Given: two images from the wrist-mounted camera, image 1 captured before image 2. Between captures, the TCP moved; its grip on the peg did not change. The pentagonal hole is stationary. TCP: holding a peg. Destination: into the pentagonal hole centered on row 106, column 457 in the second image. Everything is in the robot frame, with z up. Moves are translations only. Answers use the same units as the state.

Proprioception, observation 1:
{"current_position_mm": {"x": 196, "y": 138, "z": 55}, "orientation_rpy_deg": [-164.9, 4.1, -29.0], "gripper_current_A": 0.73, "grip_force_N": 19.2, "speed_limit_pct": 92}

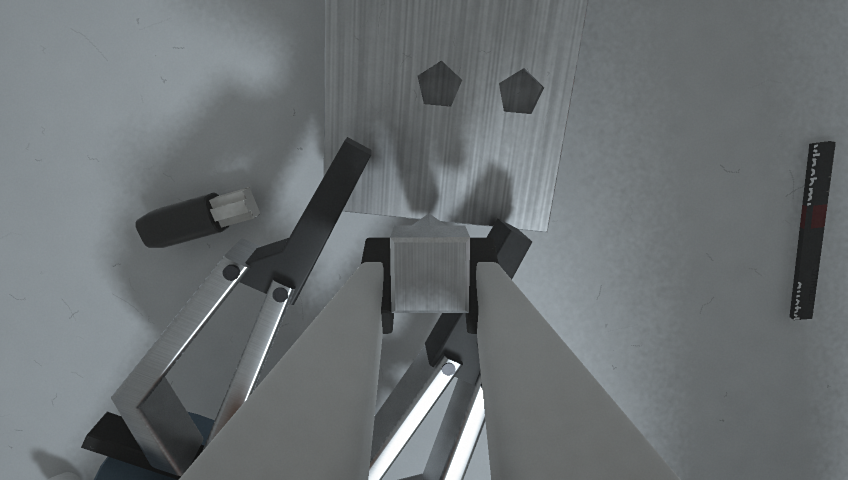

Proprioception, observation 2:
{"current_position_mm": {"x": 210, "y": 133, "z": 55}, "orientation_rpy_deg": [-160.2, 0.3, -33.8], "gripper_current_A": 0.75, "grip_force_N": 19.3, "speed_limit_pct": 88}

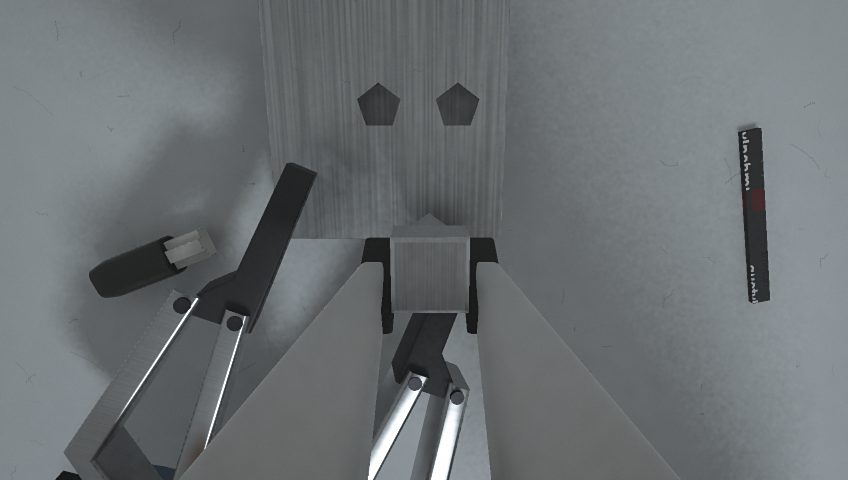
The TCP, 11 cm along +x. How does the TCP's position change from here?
{"x": 110, "y": 0, "z": 0}
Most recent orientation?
[-160.2, 0.3, -33.8]
